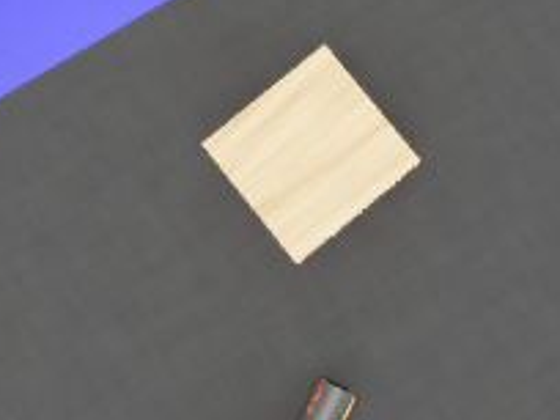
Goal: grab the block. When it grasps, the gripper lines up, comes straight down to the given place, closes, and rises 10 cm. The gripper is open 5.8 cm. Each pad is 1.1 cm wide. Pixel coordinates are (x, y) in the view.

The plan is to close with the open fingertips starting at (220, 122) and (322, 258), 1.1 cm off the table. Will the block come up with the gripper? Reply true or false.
true
